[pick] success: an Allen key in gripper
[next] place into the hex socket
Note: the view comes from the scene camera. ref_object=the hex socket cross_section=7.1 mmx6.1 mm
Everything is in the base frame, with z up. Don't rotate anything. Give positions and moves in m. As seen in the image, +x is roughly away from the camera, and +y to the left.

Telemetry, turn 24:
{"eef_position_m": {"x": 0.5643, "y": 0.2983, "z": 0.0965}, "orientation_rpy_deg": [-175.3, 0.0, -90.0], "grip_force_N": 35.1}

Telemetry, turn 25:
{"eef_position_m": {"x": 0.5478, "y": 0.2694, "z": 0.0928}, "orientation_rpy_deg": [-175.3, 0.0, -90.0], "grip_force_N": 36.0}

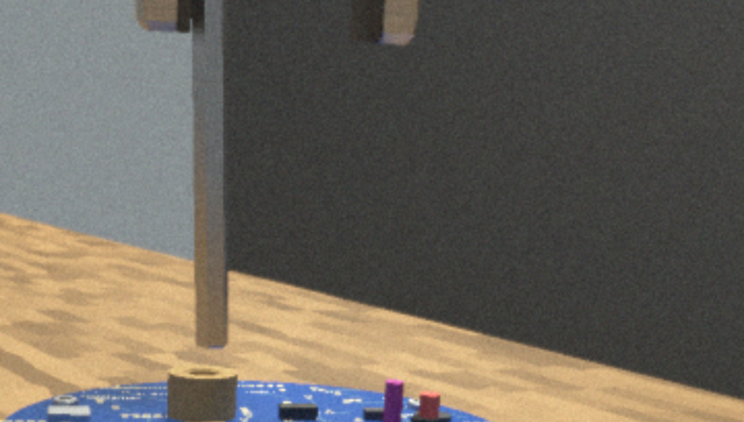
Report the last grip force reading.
36.0 N
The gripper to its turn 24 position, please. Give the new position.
{"x": 0.5643, "y": 0.2983, "z": 0.0965}
